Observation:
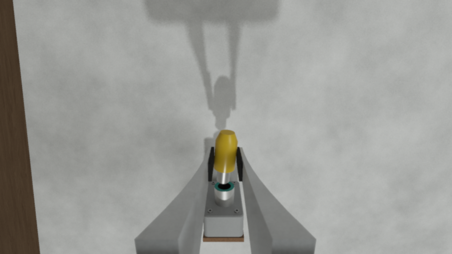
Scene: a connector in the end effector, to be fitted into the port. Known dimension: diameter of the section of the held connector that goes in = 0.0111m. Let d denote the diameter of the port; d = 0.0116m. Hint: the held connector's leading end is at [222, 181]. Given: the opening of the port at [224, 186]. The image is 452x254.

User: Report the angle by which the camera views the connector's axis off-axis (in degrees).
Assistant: 55°
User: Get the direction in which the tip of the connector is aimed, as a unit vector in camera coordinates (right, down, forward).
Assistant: [-0.08, 0.94, 0.33]
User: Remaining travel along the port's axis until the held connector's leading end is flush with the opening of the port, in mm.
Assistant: 6.3 mm
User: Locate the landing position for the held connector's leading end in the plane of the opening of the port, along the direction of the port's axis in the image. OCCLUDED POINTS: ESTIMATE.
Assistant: [222, 187]
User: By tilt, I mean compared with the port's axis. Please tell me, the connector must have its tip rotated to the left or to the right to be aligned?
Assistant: To the right.
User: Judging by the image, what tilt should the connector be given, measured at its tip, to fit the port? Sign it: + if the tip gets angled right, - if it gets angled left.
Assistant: 5°
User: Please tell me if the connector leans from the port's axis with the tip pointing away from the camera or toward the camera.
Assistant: Away
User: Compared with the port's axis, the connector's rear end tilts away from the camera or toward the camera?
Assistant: Toward
